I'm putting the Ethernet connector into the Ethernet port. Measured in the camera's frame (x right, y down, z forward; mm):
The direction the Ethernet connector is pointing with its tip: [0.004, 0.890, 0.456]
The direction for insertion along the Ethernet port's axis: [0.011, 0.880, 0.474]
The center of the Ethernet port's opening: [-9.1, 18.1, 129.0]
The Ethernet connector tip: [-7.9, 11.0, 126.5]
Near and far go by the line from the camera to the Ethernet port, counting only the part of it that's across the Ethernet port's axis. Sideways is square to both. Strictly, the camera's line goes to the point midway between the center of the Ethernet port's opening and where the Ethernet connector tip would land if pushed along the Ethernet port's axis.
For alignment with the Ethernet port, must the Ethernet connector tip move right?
No
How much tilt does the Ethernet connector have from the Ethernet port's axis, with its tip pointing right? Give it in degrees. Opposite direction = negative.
-0.5
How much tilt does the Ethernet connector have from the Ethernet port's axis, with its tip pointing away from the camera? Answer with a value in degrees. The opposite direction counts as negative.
-1.2
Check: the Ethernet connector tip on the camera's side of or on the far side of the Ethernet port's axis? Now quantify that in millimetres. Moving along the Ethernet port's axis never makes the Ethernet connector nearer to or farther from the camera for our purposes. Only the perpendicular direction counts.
Far side, 1 mm
